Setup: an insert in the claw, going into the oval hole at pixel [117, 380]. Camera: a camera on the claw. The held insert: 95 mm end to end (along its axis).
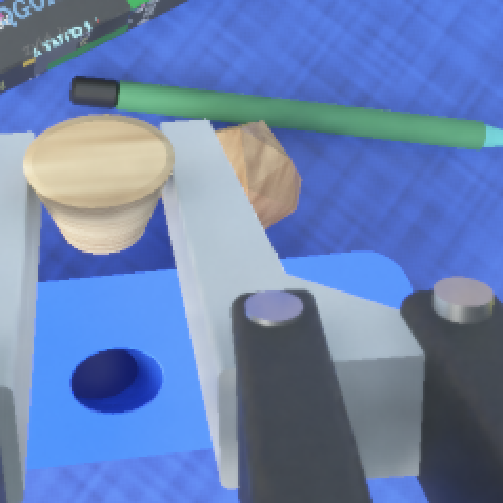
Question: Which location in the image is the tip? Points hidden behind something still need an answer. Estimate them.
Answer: [103, 228]
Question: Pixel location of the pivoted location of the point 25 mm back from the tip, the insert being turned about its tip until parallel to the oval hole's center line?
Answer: [117, 214]
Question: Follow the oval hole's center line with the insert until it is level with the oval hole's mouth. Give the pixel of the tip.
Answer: [101, 230]
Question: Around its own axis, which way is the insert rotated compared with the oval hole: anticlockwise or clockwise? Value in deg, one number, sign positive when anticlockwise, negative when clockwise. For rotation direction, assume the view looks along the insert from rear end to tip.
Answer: -2
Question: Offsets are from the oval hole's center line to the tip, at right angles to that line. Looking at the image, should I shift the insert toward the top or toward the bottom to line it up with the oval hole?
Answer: Shift it toward the bottom of the image.
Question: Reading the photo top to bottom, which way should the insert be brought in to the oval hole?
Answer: Toward the bottom
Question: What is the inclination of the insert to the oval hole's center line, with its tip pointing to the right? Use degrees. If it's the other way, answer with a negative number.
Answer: 6
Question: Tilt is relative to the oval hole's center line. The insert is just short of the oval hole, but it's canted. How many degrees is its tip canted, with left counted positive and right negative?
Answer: -6°
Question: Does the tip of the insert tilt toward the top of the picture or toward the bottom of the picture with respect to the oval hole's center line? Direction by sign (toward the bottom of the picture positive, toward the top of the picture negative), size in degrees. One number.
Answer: -1
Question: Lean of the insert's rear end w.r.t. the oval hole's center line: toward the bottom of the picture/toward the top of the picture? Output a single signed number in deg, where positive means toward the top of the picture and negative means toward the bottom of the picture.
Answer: -1
